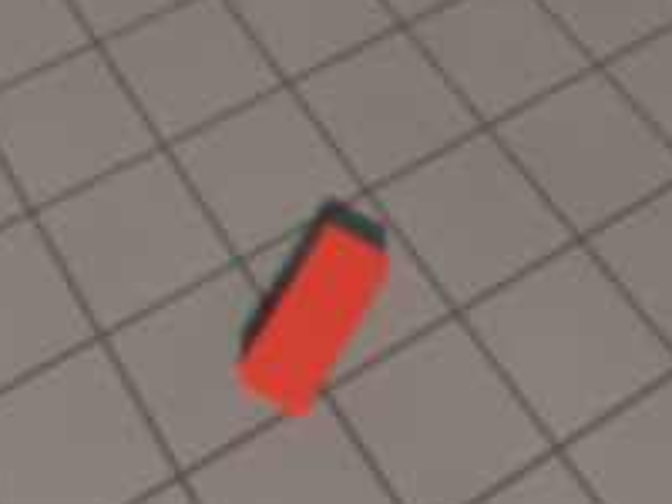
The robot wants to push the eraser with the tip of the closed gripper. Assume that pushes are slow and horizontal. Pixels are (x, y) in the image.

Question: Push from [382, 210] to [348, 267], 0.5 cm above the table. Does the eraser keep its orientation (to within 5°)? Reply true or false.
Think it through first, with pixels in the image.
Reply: In the image, it goes mostly down.
The center of mass is at [316, 320].
The push's line passes through the center of mass.
Pushing down, through the center of mass, slides it with almost no turn.
Answer: true
